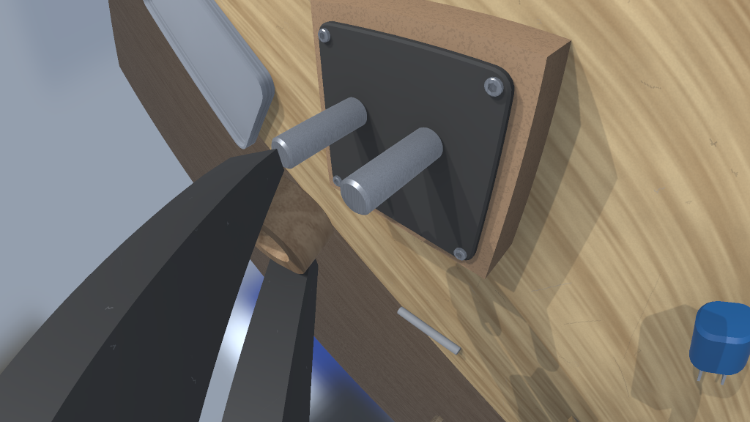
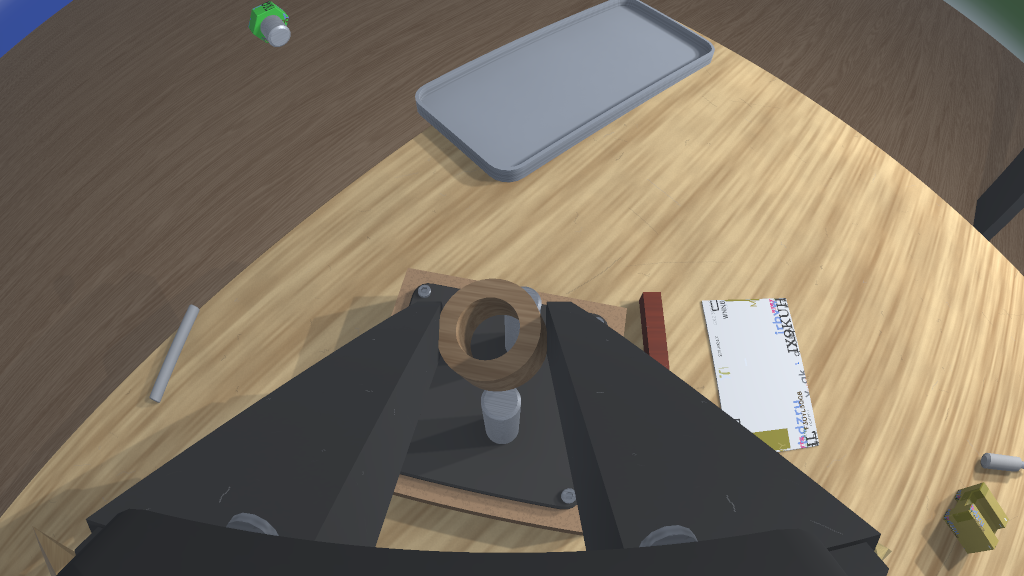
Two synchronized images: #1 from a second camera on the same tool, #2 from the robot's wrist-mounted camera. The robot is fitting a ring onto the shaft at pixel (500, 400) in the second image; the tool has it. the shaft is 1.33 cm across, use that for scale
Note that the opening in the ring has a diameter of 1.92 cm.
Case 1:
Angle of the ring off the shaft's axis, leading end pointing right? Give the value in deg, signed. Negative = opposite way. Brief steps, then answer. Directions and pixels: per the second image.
Leading end at (499, 343)
10 mm back along its center line: (491, 333)
If it were straight, that would be at (499, 330)
The difference has a component of 7.4 px left
At about 3.34 px/mm, that's 7.4 / 3.34 = 2.2 mm
Its back end leans asin(2.2 / 10) = 13° that way, so its leading end points right
Final answer: +13
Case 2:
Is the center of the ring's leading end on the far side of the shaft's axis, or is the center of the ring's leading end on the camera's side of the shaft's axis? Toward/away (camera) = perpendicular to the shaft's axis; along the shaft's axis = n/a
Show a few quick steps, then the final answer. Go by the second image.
The second image: leading end at (499, 343), shaft at (500, 400)
The first image: leading end at (294, 206), shaft at (352, 199)
Let g be the gap along the axis, d the offset away from the second image's camera, and s the offset to the right in the second image
s ≈ 0.4 mm
In the second image it looks 18.0 mm out along the axis: 0.28 g + 0.96 d = 18.0
In the first image it looks 16.4 mm out along the axis: 0.86 g + 0.4 d - 0.3 s = 16.4
Solving: g = 12.1 mm, d = 15.2 mm
Final answer: Far side
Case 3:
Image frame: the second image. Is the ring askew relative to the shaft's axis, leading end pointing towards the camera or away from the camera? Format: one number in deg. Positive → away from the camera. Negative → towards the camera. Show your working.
Leading end at (499, 343)
10 mm back along its center line: (491, 333)
If it were straight, that would be at (499, 330)
The difference has a component of 2.7 px towards the camera
At about 3.05 px/mm, that's 2.7 / 3.05 = 0.9 mm
Its back end leans asin(0.9 / 10) = 5° that way, so its leading end points away from the camera
Final answer: +5
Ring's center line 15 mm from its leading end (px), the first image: (265, 240)
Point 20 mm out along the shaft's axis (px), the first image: (304, 235)
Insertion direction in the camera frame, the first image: [0.67, -0.53, 0.52]
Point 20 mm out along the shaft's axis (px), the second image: (500, 380)
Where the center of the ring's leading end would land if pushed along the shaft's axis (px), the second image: (500, 357)
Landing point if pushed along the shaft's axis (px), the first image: (321, 187)
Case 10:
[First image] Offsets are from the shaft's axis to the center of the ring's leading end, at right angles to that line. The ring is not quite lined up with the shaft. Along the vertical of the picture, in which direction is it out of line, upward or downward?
Upward
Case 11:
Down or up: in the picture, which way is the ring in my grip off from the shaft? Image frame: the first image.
up
